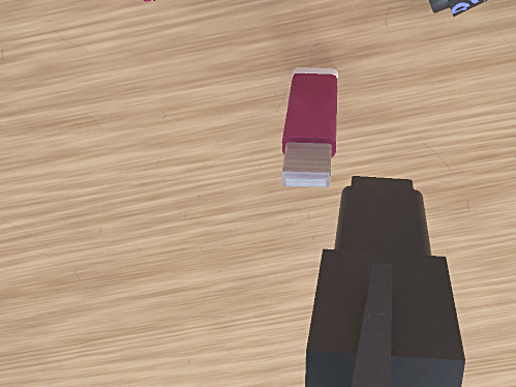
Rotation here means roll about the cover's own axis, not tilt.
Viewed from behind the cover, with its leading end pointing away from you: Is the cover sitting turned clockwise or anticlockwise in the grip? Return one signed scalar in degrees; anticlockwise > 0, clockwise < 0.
0
